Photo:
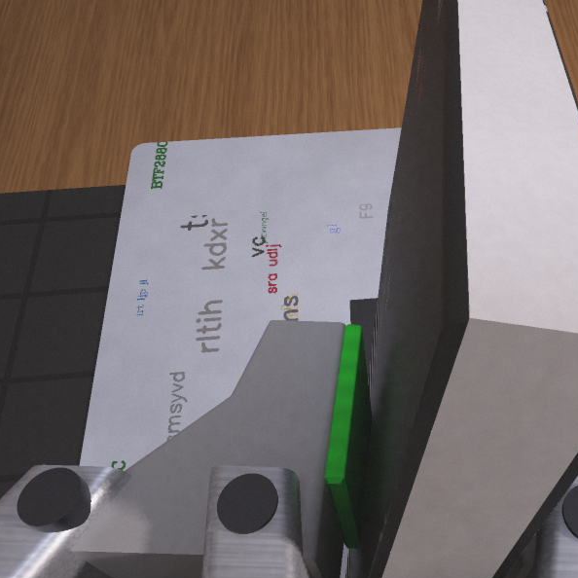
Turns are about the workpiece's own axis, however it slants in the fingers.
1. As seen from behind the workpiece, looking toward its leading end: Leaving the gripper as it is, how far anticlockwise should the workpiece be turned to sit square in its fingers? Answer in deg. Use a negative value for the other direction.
9
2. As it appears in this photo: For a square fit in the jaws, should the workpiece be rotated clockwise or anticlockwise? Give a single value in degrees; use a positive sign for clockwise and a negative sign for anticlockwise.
-9
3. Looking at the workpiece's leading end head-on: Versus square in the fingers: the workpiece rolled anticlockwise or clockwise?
anticlockwise
